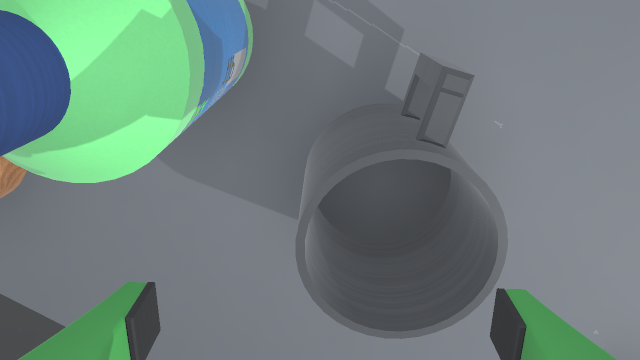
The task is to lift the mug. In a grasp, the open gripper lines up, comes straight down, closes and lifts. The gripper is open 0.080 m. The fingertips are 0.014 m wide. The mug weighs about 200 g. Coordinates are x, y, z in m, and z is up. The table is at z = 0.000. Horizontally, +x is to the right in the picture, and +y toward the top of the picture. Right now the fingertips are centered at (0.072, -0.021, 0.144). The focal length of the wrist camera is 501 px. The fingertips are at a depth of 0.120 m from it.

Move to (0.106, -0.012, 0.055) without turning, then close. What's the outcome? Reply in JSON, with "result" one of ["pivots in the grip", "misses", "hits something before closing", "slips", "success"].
{"result": "success"}
